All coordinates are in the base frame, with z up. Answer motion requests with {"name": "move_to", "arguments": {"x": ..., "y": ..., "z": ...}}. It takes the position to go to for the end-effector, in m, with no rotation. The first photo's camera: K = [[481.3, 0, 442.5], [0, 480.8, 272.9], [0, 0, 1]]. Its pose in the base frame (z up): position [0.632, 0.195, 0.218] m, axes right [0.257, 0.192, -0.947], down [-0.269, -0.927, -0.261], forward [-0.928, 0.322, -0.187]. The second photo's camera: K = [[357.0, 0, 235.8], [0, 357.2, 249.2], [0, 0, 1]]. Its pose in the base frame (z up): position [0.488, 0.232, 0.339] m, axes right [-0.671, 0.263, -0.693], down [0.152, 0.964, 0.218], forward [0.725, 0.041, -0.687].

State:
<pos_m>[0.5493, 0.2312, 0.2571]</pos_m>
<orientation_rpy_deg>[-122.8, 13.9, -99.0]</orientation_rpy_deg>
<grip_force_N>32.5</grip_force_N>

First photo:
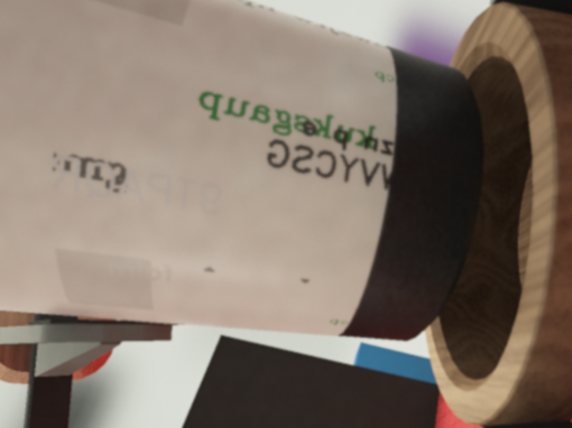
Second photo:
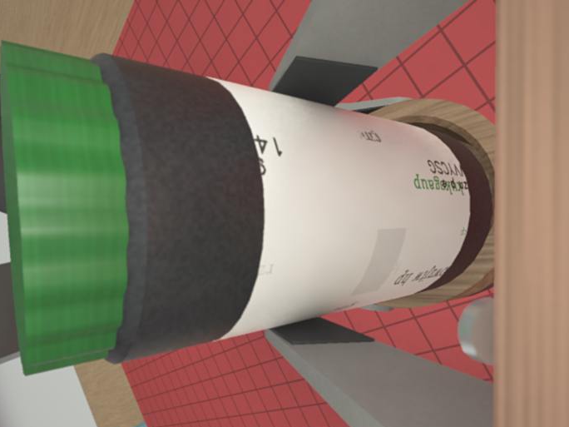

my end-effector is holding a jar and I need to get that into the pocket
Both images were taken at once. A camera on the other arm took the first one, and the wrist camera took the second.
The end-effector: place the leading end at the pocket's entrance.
{"name": "move_to", "arguments": {"x": 0.5554, "y": 0.2277, "z": 0.2499}}
